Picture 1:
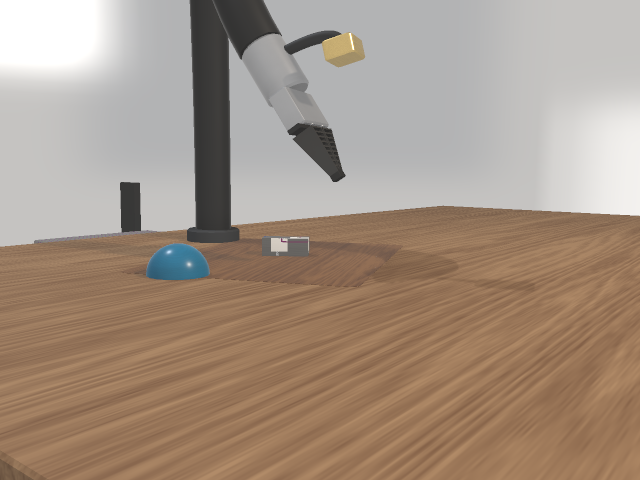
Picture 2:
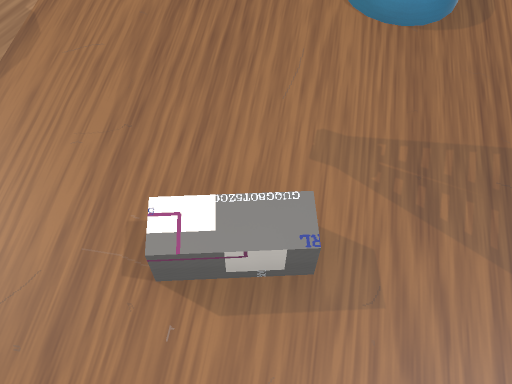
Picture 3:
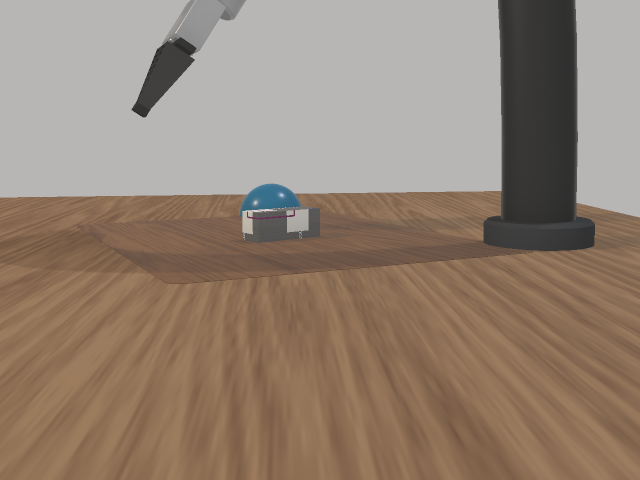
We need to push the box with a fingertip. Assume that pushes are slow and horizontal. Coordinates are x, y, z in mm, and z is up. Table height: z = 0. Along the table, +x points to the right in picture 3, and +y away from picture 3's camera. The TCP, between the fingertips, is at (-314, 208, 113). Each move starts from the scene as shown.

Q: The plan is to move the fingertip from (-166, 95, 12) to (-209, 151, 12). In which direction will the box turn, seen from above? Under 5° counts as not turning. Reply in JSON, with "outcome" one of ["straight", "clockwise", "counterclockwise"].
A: {"outcome": "clockwise"}

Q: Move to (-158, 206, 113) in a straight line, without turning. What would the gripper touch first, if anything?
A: Nothing

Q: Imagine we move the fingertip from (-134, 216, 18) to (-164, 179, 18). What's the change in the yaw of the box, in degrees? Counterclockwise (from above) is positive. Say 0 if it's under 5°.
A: 0

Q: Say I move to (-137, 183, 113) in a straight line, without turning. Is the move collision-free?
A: Yes

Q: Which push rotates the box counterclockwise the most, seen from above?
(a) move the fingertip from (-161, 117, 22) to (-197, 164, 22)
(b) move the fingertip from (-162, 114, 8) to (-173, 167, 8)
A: (b)

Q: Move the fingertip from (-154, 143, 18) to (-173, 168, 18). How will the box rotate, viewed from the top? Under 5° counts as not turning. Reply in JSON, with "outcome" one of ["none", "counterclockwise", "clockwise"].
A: {"outcome": "counterclockwise"}

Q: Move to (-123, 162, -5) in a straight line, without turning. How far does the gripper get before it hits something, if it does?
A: About 163 mm

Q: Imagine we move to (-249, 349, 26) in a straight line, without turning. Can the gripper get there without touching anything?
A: Yes
